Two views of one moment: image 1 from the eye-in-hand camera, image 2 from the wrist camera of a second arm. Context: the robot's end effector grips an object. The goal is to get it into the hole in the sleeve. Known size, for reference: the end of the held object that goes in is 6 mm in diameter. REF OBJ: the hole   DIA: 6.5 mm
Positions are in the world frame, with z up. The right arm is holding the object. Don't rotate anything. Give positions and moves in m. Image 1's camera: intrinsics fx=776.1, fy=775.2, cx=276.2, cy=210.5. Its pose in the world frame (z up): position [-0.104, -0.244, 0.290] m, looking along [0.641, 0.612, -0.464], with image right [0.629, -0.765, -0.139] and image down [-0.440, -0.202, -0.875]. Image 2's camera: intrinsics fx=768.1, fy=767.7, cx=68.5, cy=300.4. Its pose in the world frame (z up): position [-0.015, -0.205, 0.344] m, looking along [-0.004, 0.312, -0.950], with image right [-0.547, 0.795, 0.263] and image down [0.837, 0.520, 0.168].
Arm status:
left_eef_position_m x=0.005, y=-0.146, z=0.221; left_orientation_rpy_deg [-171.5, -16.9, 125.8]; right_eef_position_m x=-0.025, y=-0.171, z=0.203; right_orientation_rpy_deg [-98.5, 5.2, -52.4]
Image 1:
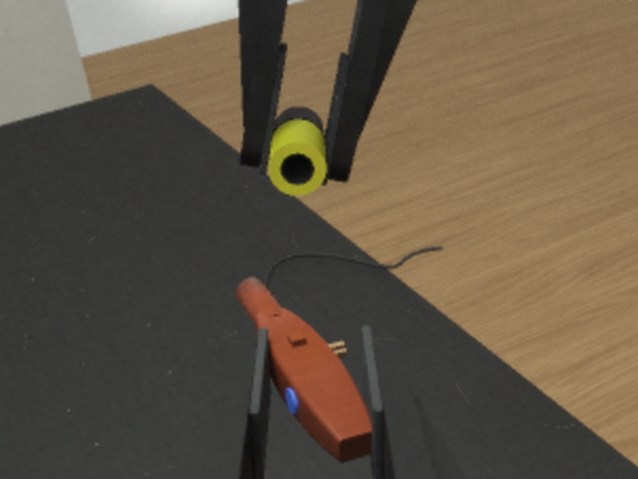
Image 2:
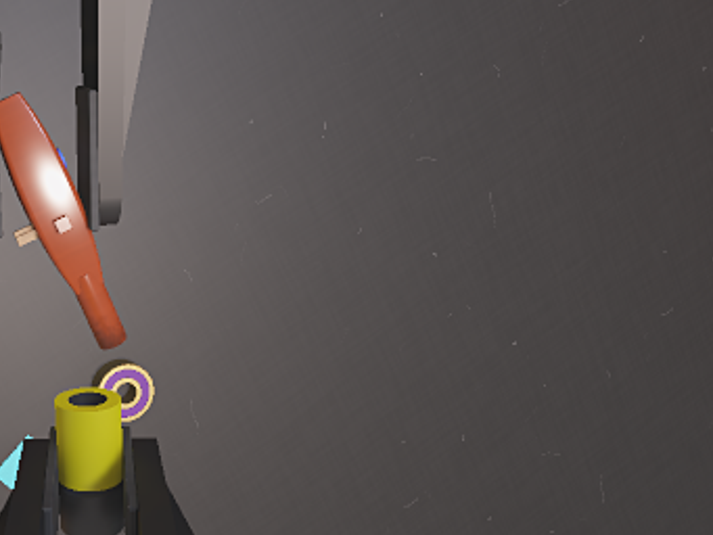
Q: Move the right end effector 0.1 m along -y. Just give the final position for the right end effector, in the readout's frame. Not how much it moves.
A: x=-0.025, y=-0.271, z=0.203

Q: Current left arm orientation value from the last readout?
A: [-171.5, -16.9, 125.8]
